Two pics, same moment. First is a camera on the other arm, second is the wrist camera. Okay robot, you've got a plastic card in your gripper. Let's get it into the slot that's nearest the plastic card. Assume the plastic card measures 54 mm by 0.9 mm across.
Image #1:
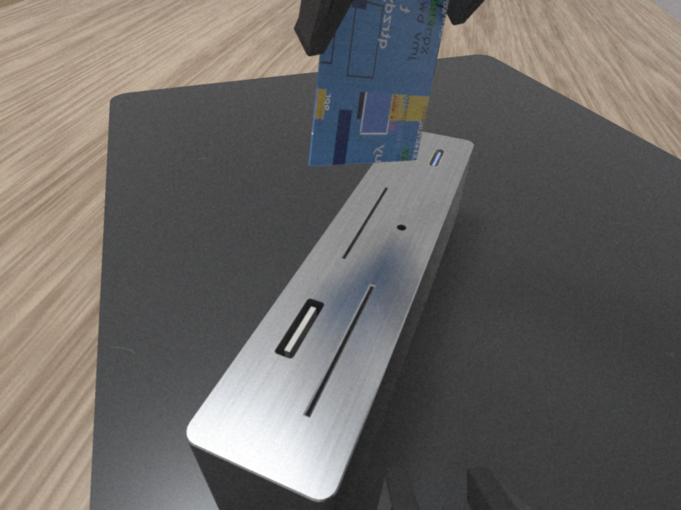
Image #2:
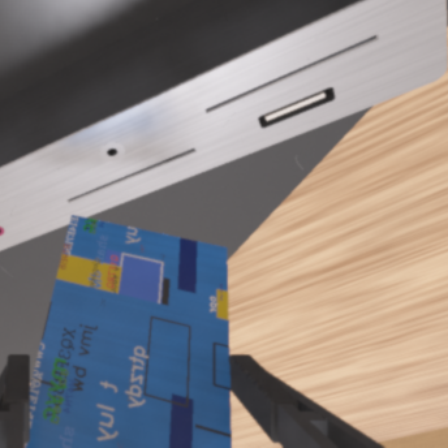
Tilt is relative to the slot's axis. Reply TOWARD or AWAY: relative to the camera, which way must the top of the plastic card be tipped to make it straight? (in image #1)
TOWARD
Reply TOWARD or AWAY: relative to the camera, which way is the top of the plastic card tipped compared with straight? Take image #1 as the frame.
AWAY
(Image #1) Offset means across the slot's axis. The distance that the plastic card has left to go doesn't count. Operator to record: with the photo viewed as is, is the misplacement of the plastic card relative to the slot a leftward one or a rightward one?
Leftward
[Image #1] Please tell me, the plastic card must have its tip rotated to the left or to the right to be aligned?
To the right.
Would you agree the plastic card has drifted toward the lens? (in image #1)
Yes
